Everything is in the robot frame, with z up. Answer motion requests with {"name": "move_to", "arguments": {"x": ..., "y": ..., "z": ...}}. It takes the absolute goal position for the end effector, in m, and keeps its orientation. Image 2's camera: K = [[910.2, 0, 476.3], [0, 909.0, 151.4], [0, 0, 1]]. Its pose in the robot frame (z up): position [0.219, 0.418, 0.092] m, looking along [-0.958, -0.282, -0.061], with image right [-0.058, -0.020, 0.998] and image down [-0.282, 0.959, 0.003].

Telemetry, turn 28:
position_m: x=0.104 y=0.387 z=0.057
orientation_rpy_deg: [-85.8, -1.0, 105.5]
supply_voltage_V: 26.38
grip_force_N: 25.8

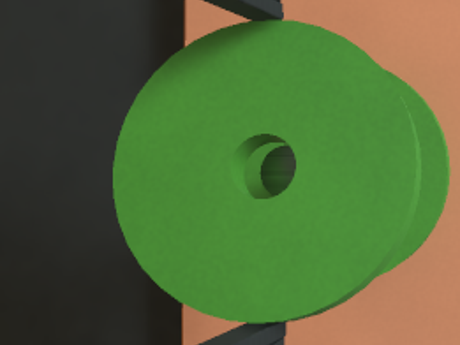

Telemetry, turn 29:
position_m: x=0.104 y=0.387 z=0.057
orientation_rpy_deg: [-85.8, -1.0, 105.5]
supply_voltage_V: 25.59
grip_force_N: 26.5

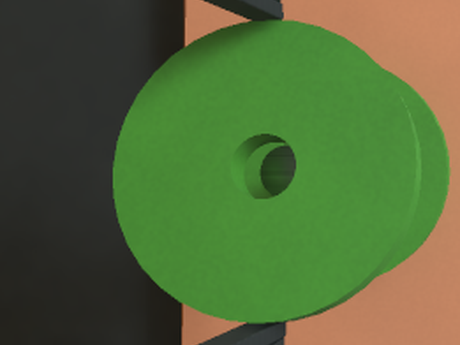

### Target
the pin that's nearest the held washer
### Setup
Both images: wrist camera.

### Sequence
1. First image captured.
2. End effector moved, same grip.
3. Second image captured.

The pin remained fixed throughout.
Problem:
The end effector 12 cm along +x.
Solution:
{"name": "move_to", "arguments": {"x": 0.224, "y": 0.387, "z": 0.057}}
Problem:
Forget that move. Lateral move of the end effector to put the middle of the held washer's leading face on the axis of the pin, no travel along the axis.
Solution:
{"name": "move_to", "arguments": {"x": 0.104, "y": 0.387, "z": 0.057}}
